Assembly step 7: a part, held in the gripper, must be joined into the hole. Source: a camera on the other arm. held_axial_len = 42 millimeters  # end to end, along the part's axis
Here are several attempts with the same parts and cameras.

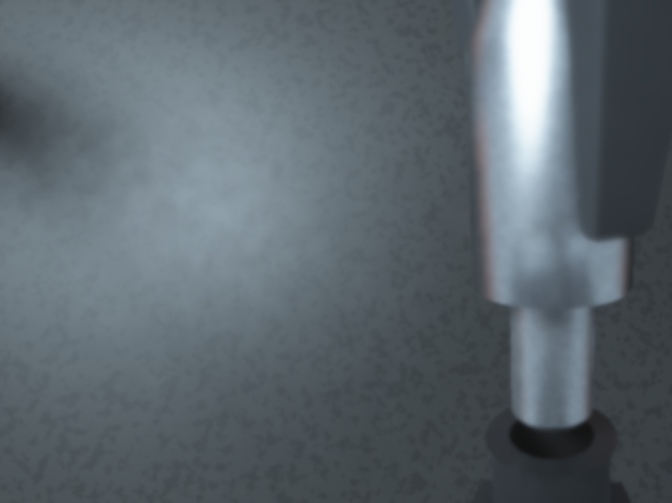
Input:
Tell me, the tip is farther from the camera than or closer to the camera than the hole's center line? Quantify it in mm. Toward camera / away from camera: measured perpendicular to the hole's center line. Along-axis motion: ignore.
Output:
0.1 mm farther

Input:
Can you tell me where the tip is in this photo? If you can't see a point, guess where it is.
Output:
(552, 416)

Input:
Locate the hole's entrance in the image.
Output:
(551, 433)

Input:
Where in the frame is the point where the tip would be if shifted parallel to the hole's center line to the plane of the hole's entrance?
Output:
(552, 433)

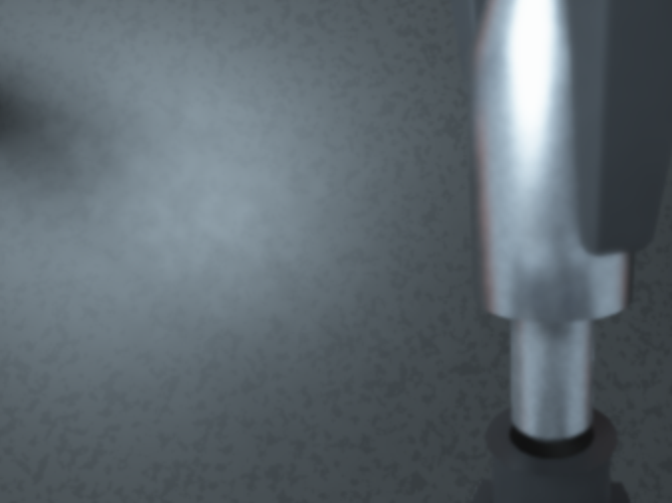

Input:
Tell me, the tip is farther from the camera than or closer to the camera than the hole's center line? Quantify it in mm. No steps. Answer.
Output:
0.0 mm

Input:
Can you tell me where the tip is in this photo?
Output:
(552, 425)

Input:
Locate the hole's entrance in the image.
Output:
(551, 433)

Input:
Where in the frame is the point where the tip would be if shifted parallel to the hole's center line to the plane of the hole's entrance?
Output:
(552, 433)

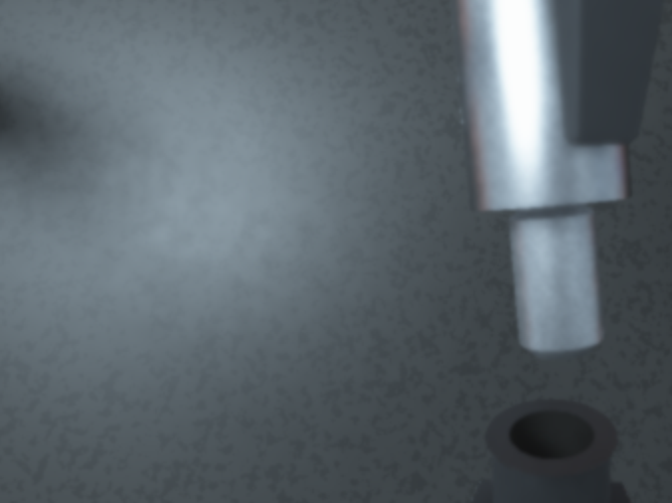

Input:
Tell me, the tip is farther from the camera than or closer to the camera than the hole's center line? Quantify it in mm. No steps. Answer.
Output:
0.9 mm closer

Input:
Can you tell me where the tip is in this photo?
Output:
(563, 350)

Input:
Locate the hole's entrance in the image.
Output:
(551, 433)

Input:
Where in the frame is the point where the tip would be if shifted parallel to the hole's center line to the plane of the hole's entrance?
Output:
(562, 438)

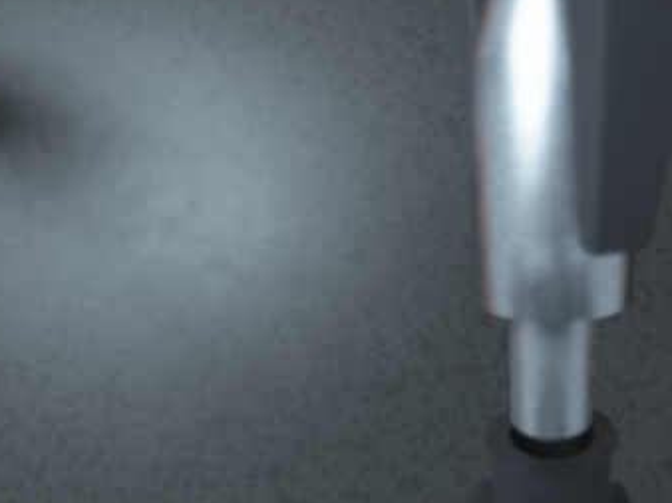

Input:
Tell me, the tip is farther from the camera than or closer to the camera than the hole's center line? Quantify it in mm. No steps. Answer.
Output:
0.1 mm farther

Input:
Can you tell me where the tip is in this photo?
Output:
(551, 426)

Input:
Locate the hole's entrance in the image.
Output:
(551, 433)

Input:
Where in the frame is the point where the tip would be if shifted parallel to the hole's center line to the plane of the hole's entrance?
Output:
(551, 432)

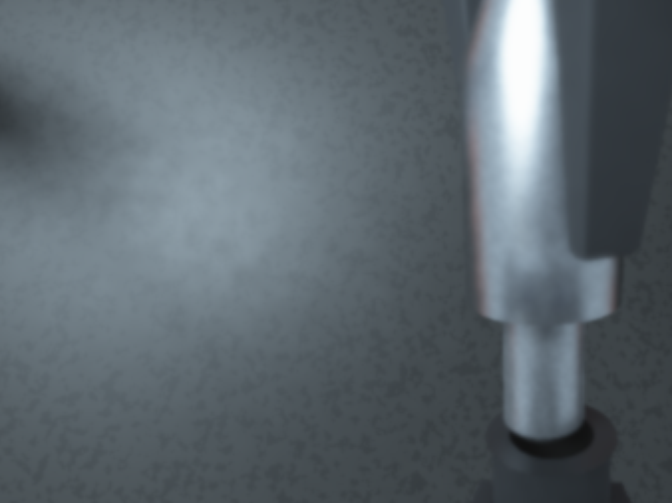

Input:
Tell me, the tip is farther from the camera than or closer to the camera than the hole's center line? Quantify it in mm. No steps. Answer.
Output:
1.1 mm farther

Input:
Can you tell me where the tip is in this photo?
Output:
(543, 425)

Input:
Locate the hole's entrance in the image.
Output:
(551, 433)

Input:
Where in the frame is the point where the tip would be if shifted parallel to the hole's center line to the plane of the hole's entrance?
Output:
(543, 427)

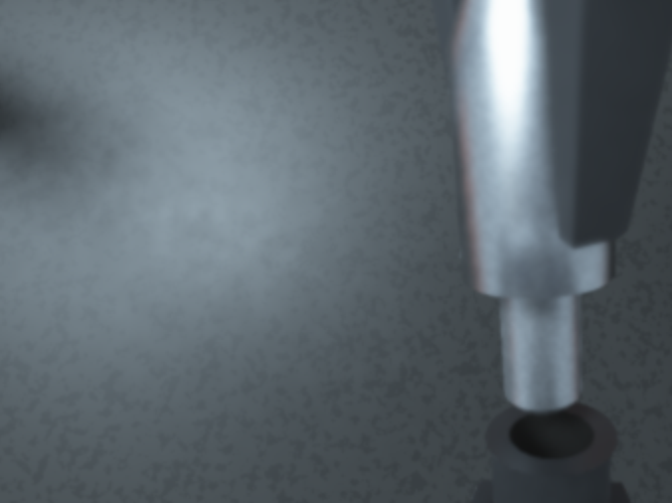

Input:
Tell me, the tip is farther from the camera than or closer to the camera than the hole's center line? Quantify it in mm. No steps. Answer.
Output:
2.9 mm farther

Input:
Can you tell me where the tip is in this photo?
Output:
(543, 399)

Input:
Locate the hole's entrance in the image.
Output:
(551, 433)

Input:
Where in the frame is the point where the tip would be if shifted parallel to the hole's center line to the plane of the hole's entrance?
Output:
(543, 417)

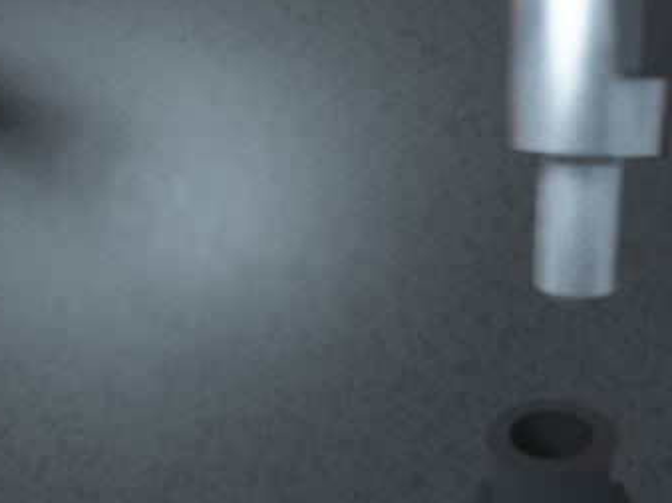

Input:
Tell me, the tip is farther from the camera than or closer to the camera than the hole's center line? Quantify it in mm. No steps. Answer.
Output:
1.2 mm farther

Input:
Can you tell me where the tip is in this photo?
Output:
(574, 294)

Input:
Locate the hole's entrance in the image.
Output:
(551, 433)

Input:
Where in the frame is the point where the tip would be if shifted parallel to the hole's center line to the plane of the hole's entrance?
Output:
(572, 427)
